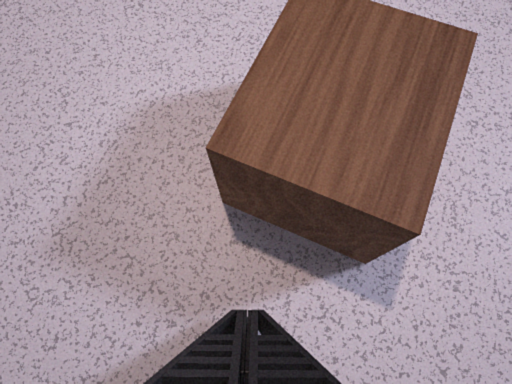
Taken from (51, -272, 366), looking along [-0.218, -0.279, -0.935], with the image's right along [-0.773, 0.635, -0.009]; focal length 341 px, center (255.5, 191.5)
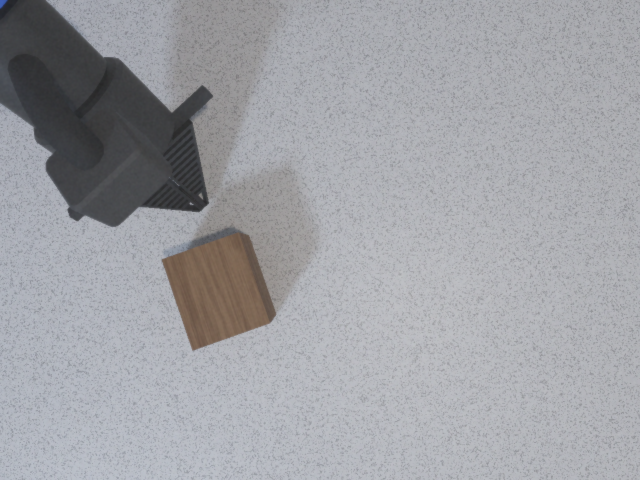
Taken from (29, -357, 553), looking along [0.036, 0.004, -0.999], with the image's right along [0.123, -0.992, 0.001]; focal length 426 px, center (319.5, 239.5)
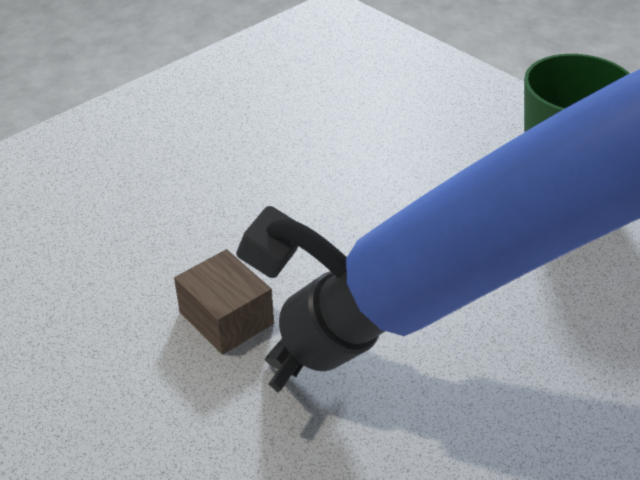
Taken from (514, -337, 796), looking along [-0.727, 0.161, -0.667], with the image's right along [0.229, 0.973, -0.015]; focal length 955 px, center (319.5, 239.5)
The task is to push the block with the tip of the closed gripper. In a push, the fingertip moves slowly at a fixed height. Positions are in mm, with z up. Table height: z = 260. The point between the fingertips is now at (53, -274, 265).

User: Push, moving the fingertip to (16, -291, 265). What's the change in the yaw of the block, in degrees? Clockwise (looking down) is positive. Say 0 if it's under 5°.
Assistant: 0
